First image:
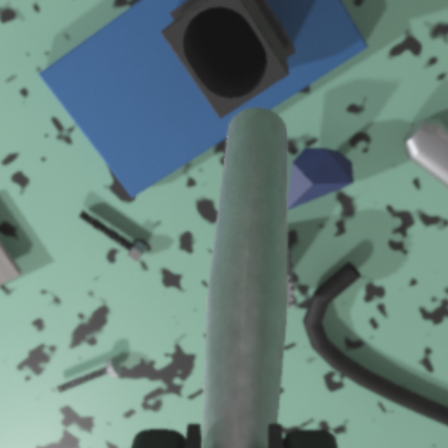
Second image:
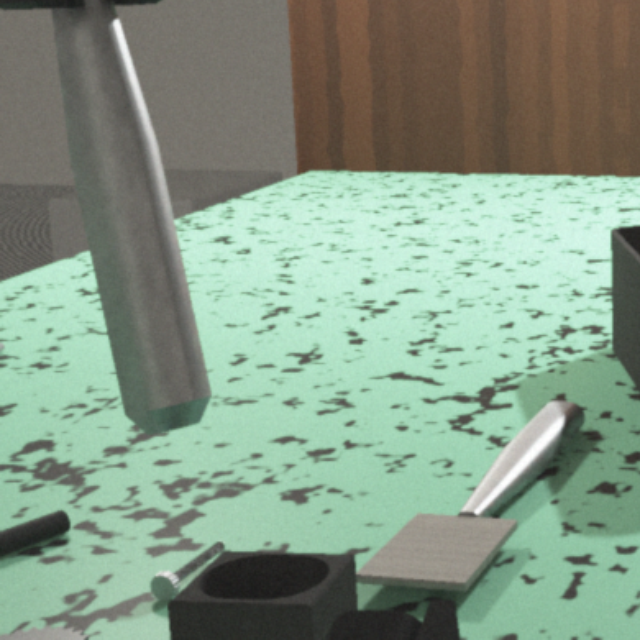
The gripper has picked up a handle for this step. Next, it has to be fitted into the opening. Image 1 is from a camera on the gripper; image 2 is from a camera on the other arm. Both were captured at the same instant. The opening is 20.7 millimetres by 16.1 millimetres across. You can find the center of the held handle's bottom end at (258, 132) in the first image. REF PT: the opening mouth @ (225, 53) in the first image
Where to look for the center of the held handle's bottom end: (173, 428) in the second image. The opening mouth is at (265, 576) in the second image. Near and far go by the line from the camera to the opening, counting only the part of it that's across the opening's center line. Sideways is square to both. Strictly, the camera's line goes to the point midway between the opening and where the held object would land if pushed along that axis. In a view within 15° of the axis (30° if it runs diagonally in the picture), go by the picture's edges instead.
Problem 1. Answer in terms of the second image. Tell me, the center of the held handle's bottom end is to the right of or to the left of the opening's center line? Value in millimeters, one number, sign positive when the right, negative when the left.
-12
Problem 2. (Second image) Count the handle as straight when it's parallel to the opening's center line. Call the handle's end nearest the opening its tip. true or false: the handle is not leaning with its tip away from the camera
true
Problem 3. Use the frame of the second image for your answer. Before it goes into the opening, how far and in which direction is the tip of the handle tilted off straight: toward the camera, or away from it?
16° toward the camera
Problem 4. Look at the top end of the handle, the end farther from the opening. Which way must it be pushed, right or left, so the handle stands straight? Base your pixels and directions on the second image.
Right
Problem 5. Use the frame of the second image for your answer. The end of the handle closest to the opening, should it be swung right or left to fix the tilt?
It should be swung left.
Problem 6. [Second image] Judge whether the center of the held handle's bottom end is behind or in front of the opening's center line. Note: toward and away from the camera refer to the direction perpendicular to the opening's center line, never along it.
Behind
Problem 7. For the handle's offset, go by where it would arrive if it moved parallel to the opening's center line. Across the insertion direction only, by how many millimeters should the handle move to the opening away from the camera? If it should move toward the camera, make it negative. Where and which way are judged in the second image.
-6 mm
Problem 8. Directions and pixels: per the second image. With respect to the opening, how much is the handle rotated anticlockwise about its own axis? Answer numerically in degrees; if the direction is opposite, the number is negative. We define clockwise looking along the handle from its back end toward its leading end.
-33
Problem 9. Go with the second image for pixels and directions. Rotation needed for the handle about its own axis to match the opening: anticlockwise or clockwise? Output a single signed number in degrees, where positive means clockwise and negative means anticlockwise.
-33
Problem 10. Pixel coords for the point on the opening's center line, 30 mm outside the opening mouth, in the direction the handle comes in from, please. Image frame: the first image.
(215, 79)
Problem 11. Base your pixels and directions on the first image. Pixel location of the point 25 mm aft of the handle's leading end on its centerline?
(253, 214)
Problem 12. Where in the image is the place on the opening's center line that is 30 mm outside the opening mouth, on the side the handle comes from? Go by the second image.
(253, 404)
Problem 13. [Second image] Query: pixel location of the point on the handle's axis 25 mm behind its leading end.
(141, 280)
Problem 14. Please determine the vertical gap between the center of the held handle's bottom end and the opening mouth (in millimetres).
26
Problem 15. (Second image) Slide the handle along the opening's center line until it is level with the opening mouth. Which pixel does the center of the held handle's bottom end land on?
(185, 575)
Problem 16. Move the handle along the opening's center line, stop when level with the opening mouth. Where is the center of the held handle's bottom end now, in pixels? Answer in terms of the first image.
(259, 102)
